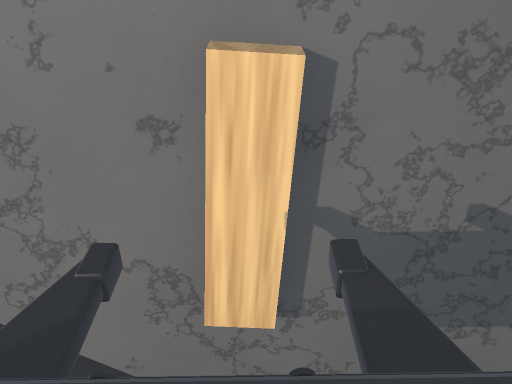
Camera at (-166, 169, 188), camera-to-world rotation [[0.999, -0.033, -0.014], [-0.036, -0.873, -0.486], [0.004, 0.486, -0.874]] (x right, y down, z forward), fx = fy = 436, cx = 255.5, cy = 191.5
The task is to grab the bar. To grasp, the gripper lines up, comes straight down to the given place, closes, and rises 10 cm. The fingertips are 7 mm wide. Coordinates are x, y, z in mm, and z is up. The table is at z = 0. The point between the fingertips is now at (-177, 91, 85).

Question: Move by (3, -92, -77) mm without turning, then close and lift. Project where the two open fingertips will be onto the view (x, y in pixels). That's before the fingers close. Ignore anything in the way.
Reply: (194, 303) and (305, 301)

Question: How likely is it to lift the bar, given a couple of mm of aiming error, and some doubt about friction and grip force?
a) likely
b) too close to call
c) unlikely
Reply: a
